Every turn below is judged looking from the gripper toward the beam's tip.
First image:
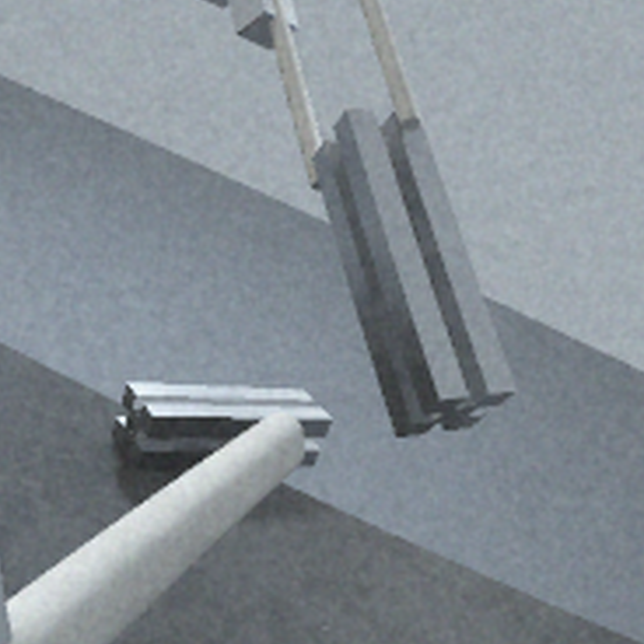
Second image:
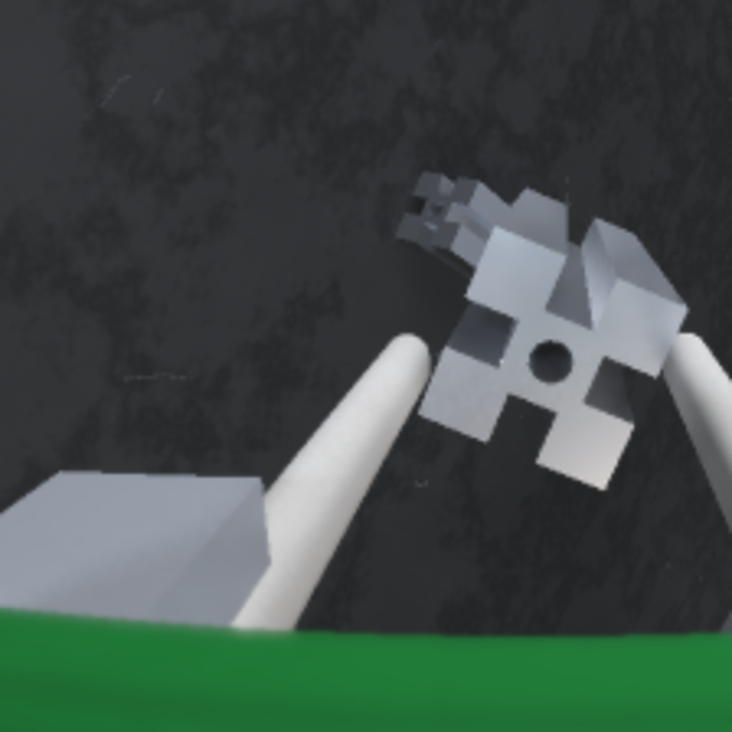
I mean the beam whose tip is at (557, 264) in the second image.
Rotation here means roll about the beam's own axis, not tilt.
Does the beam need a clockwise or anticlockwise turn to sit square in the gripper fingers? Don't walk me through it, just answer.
Anticlockwise
